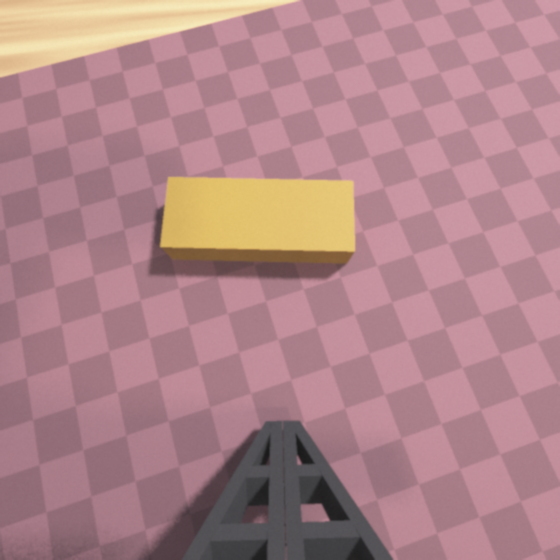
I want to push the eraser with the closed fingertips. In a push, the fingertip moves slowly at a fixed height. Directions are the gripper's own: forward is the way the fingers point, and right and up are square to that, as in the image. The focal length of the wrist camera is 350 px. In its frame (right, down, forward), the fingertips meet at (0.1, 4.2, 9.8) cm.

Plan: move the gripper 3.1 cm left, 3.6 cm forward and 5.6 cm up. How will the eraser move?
It slides, and turns clockwise by about 25° (seen from above).
